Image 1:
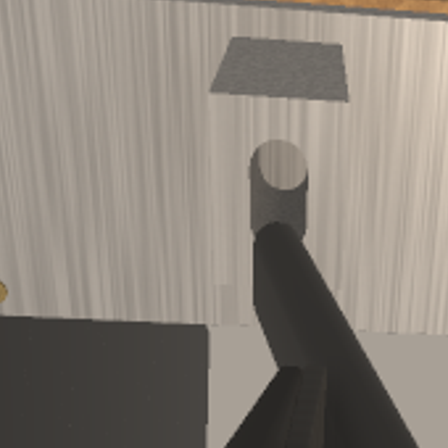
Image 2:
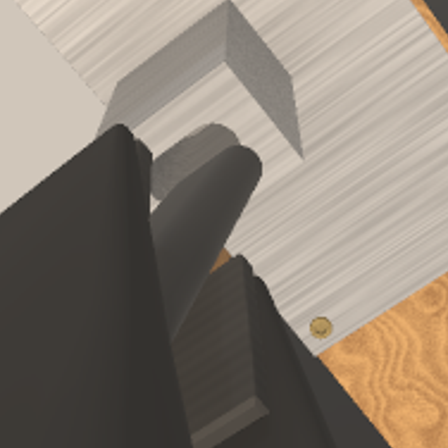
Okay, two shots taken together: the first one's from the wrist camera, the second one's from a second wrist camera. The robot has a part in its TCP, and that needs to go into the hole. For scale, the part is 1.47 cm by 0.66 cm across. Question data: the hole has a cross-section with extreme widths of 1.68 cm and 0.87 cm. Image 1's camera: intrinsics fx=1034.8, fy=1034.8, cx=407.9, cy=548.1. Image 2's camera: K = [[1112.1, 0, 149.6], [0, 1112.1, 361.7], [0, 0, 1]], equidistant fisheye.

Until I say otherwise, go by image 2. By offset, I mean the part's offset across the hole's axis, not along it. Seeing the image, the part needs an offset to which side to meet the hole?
The left
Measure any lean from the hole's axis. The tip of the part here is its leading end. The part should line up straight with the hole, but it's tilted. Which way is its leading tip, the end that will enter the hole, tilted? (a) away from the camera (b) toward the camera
a
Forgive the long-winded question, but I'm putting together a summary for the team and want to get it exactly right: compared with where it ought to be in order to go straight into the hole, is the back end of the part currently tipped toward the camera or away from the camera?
Toward
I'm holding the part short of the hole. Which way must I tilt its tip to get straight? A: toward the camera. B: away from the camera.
A
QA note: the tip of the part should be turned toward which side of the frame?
Left
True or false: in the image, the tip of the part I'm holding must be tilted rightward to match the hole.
False
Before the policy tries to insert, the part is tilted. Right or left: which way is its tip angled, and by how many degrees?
Right, 8 degrees
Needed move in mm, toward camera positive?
-3.9 mm
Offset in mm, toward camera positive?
3.9 mm
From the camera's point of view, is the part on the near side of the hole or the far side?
The near side.
